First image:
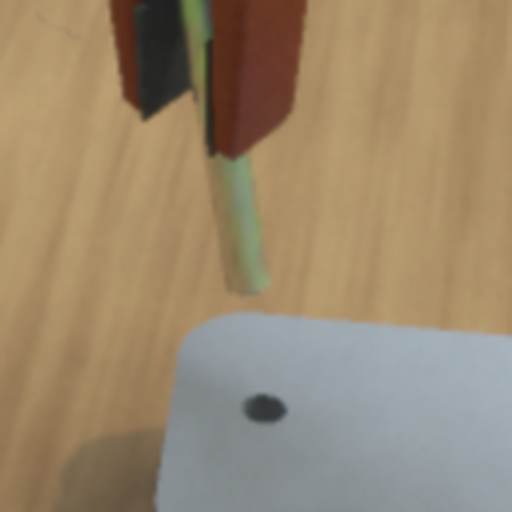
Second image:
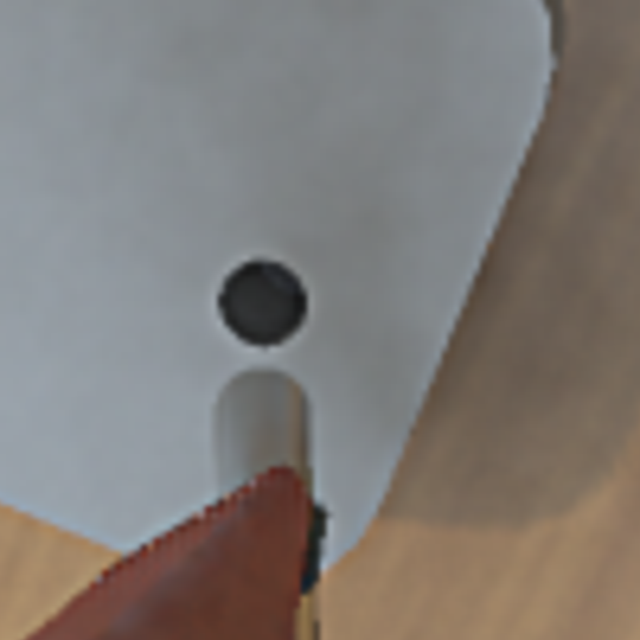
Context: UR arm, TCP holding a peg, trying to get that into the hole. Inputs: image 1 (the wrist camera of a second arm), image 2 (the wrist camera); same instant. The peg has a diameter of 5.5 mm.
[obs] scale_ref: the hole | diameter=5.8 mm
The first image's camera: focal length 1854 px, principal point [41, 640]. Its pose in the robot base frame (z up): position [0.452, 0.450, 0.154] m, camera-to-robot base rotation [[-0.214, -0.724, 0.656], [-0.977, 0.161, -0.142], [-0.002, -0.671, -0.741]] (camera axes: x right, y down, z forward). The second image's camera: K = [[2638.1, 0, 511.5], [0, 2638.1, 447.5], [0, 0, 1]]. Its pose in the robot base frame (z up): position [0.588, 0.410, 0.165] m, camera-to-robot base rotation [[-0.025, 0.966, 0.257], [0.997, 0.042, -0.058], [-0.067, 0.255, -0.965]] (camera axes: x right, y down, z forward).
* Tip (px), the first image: [249, 287]
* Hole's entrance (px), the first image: [264, 409]
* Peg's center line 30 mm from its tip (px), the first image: [208, 45]
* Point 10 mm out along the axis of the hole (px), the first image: [271, 347]
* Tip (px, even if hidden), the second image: [262, 404]
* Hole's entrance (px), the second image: [262, 303]
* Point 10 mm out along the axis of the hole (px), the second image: [237, 336]
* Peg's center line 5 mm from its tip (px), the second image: [262, 448]
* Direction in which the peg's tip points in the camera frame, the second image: [-0.09, -0.51, 0.86]
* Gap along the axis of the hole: 18 mm
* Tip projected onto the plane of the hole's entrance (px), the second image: [306, 338]
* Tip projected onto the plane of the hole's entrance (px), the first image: [238, 401]

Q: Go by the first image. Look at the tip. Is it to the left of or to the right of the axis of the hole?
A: Left

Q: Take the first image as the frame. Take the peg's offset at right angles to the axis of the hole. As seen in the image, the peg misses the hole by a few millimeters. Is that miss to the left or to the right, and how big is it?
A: To the left, 3 mm

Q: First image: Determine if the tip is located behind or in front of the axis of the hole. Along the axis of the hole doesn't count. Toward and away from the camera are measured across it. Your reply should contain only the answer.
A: Behind

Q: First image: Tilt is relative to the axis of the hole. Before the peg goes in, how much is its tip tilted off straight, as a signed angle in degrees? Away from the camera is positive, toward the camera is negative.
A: -12°

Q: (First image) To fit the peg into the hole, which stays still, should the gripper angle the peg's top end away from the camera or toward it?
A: Angle the top end 12 degrees toward the camera.

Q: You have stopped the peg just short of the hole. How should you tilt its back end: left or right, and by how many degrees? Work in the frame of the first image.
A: Right, 14°

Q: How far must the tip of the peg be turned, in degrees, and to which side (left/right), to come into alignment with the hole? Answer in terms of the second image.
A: 9 degrees, right

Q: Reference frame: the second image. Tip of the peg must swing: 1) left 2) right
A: 2
